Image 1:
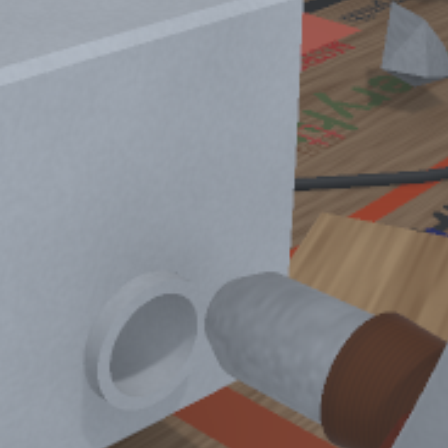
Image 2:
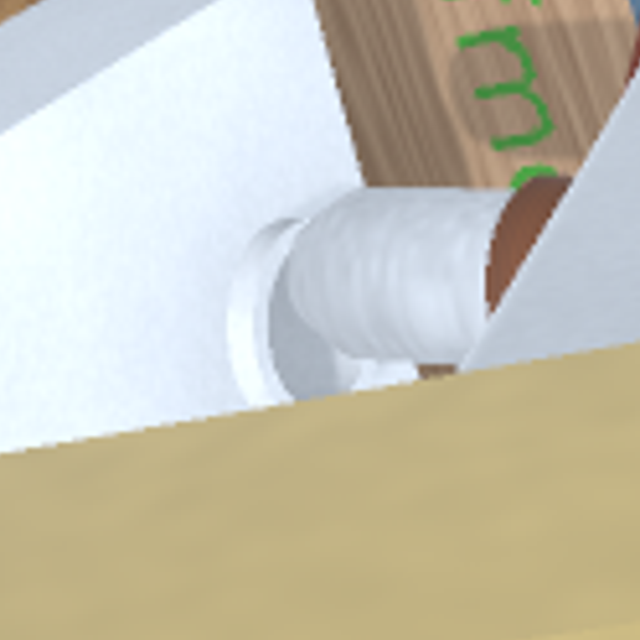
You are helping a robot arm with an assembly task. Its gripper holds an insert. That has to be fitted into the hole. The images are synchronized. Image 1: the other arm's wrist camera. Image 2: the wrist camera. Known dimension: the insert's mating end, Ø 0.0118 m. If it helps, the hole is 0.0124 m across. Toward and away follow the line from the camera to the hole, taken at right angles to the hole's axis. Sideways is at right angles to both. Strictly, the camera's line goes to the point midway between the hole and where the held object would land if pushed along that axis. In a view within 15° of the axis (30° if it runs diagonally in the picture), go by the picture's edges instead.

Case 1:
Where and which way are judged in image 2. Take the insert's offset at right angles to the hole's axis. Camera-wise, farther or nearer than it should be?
Nearer

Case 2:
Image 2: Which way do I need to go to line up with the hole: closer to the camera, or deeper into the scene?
Deeper into the scene.

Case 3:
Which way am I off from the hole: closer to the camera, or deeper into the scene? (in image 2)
Closer to the camera.

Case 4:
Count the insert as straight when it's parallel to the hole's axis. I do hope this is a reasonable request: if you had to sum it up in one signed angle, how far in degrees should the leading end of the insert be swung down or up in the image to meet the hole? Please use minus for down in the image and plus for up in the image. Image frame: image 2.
-3.0°

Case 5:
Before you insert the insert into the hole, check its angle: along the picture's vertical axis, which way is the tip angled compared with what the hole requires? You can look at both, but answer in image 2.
Up

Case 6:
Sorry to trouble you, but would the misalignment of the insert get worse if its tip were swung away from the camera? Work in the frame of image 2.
Yes

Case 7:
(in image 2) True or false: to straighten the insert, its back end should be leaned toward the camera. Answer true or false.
false

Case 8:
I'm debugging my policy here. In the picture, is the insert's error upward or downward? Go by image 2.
Upward

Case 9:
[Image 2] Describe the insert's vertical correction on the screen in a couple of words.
Move it down

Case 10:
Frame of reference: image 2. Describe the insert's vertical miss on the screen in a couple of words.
Too far up
